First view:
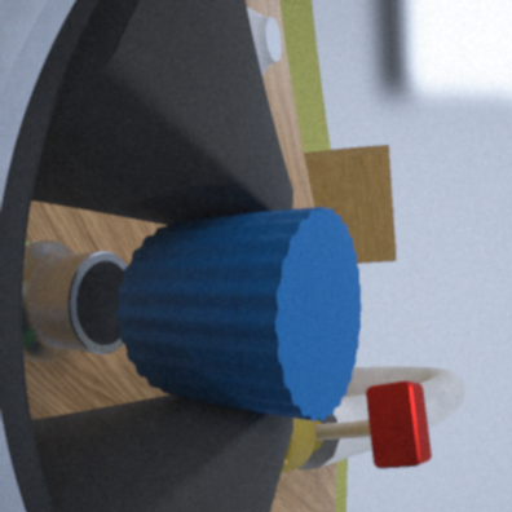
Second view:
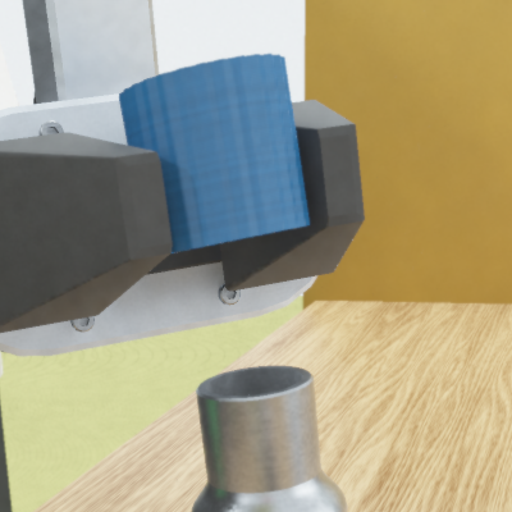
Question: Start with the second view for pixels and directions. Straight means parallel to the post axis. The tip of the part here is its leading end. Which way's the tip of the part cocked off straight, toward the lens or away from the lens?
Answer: Toward
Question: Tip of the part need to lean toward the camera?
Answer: No
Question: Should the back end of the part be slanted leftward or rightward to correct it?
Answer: It should be slanted rightward.
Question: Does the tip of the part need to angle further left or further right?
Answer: Further left
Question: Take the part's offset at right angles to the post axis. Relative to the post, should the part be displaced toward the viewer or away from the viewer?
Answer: Toward the viewer
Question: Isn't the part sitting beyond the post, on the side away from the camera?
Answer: Yes
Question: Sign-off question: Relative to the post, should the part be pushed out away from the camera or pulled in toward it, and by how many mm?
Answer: In toward the camera, 3.0 mm
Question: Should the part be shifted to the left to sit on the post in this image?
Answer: No
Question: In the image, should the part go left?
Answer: No
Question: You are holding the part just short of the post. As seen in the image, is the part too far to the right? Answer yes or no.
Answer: No
